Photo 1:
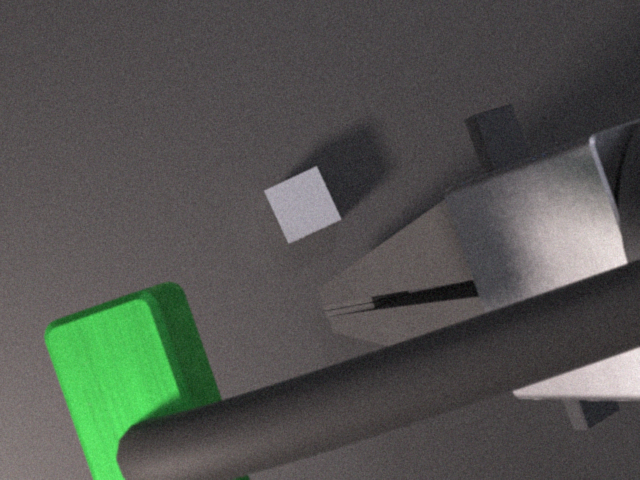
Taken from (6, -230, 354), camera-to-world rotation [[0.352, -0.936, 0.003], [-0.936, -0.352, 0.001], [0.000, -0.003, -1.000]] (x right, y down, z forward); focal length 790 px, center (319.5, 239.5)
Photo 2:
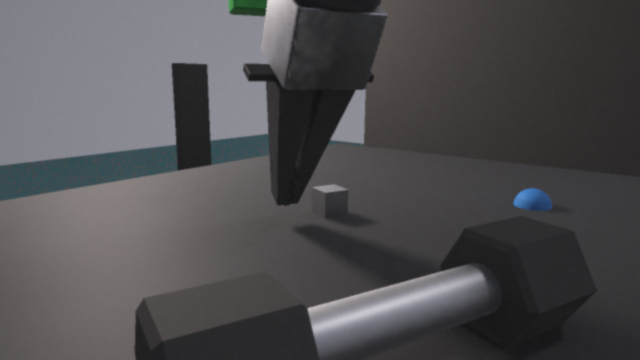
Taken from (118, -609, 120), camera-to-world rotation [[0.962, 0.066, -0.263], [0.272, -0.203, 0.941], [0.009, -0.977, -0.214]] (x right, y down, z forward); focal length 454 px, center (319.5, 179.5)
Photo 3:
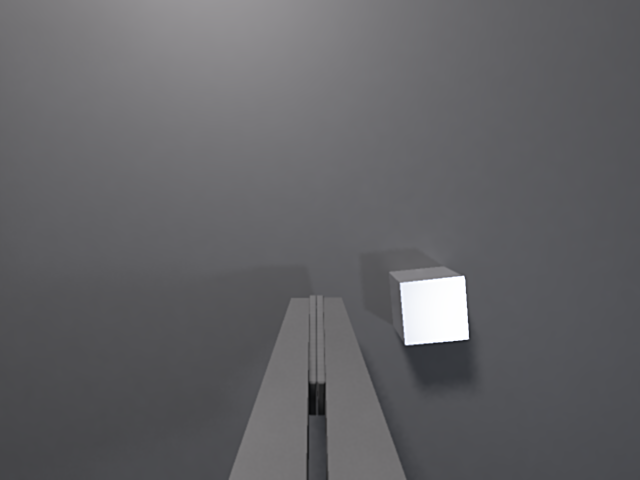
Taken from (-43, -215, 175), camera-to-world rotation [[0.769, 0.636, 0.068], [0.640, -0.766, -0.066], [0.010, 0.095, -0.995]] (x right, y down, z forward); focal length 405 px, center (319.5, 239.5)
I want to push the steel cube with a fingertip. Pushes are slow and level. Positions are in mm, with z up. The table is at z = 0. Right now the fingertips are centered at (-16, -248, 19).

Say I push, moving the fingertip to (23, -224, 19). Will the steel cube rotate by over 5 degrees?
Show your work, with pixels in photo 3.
The push goes from (316, 311) to (429, 327).
In photo 3, it goes mostly right.
The center of mass is at (425, 303). Projected to the push's height, it's at (430, 307).
The push's line passes below the center of mass.
Pushing right, below the center of mass, turns it counterclockwise.
Answer: Yes

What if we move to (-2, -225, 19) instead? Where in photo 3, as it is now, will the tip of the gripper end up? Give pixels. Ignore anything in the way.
(379, 289)

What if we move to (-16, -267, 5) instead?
(288, 336)

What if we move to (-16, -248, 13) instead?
(316, 307)

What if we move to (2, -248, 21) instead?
(351, 341)
